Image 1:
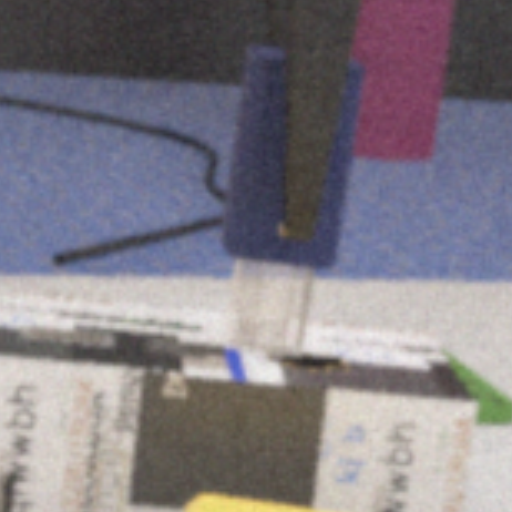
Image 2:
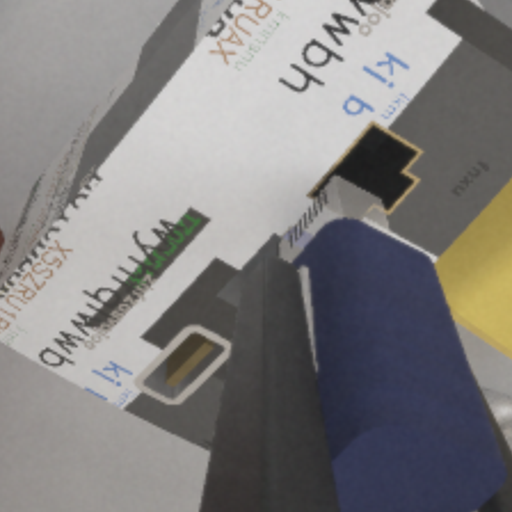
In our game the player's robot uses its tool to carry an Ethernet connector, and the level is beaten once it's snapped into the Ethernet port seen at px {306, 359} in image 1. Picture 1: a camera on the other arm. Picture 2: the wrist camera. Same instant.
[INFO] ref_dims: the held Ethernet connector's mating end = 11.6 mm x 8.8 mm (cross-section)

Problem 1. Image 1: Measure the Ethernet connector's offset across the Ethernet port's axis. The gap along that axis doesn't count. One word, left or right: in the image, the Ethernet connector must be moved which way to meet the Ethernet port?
right
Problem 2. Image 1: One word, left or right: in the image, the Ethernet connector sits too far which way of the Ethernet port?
left
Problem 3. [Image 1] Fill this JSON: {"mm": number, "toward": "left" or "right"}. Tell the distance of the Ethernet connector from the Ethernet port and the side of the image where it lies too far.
{"mm": 7.0, "toward": "left"}
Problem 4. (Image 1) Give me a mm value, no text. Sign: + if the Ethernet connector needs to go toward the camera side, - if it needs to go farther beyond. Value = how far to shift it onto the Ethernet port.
-1.1
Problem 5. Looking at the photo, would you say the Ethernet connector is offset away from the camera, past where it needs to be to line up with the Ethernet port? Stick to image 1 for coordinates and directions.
No
